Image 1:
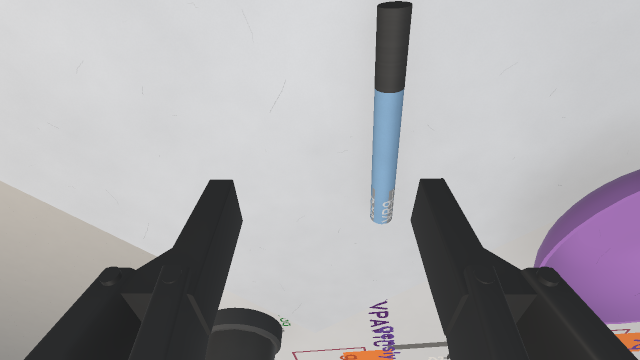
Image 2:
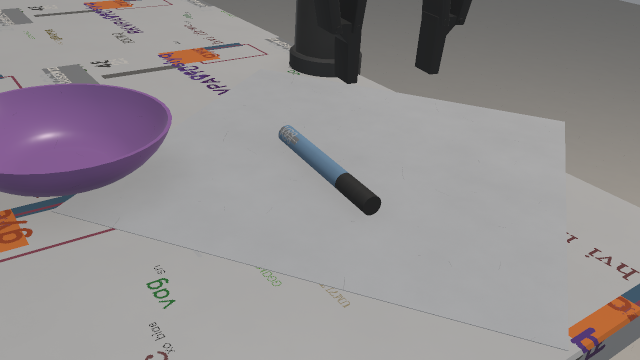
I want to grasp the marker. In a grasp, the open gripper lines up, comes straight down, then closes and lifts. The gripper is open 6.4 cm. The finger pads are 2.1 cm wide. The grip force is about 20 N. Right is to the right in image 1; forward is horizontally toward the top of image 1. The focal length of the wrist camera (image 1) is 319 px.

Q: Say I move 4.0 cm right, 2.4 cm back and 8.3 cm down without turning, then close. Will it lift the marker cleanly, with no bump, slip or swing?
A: Yes.
